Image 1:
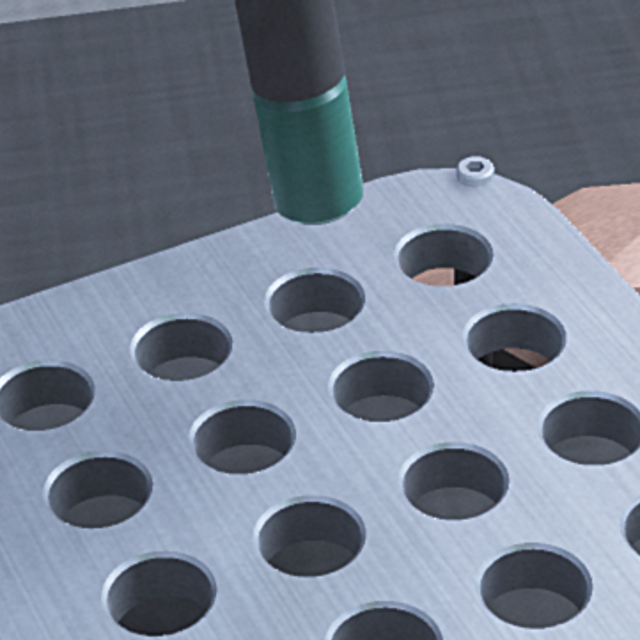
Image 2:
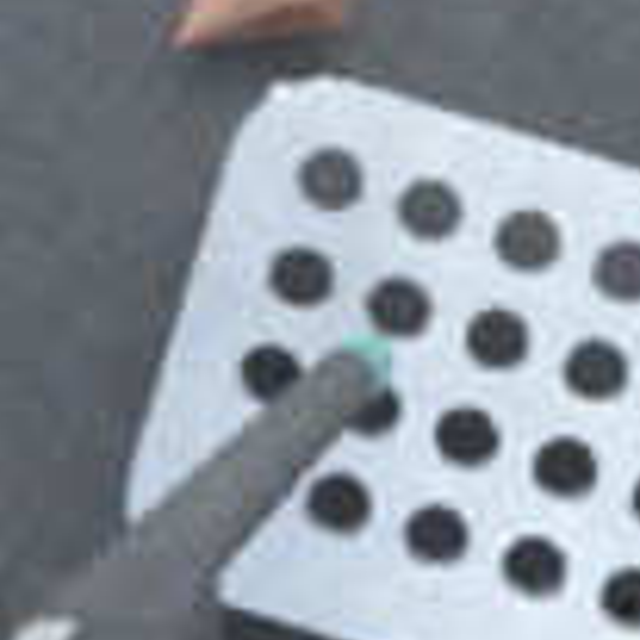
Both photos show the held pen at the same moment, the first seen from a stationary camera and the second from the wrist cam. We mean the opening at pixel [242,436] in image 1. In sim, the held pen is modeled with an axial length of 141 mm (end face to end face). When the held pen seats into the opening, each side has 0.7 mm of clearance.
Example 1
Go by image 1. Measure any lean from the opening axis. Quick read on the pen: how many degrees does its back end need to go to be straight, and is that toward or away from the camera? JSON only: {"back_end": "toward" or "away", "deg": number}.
{"back_end": "toward", "deg": 6}
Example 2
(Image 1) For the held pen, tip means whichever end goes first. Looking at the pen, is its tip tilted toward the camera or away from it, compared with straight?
toward
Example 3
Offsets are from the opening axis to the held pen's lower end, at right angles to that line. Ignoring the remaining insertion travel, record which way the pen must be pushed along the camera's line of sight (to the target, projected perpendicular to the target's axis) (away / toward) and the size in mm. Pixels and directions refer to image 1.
Toward, 7.1 mm
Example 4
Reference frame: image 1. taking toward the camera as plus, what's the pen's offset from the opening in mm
-7.1 mm
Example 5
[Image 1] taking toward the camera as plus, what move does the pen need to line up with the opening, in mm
+7.1 mm
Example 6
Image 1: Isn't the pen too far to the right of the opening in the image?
Yes
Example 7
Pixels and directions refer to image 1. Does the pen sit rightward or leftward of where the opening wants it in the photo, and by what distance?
Rightward, 9.7 mm
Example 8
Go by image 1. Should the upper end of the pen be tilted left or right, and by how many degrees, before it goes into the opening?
Right, 6 degrees
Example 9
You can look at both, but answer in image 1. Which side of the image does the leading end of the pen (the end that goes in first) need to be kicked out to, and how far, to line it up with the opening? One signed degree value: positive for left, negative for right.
6°
